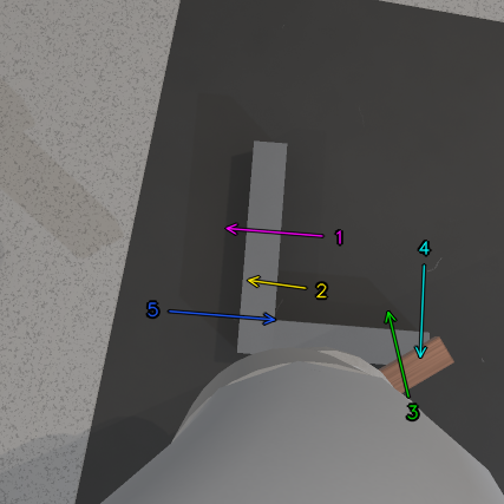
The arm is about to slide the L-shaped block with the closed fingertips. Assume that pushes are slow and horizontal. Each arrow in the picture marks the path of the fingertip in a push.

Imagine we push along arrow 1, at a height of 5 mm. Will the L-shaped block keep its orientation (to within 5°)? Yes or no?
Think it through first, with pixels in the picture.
The push goes from (322, 236) to (226, 228).
In the picture, it goes mostly left.
The center of mass is at (297, 287).
The push's line passes above the center of mass.
Pushing left, above the center of mass, turns it counterclockwise.
Answer: No
